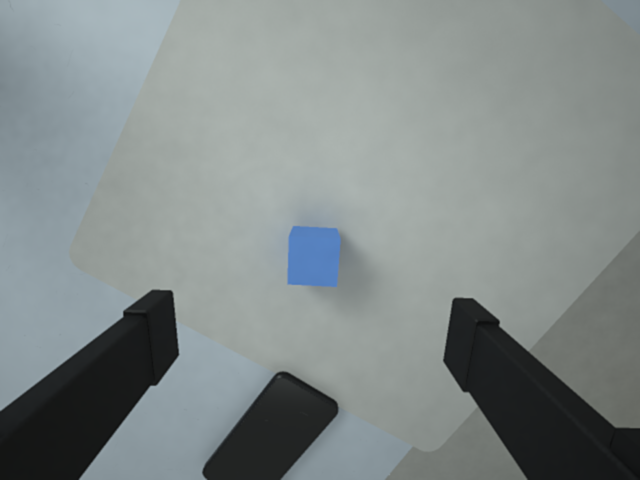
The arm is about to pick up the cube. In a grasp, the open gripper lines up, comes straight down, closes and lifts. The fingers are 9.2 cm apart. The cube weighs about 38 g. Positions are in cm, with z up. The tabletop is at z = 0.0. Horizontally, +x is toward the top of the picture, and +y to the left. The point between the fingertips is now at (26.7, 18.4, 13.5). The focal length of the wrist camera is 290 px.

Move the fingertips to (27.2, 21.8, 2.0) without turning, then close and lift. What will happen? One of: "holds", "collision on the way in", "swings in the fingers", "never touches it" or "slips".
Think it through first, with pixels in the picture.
Open fingertips: (203, 233) and (331, 237)
Their height above the table: 2.0 cm
Way in: a finger hits the cube at (332, 259).
Answer: collision on the way in
